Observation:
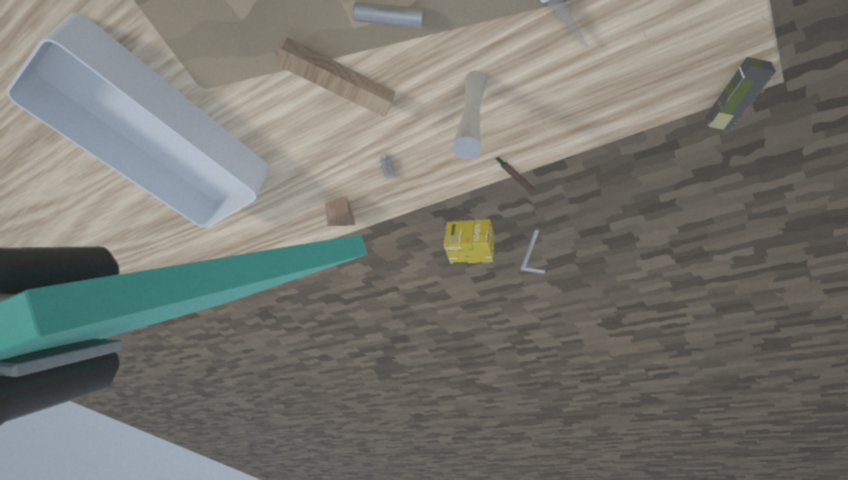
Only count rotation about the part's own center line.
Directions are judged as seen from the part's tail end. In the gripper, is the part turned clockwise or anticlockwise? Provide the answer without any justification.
Anticlockwise
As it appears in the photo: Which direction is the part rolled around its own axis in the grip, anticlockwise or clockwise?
Anticlockwise
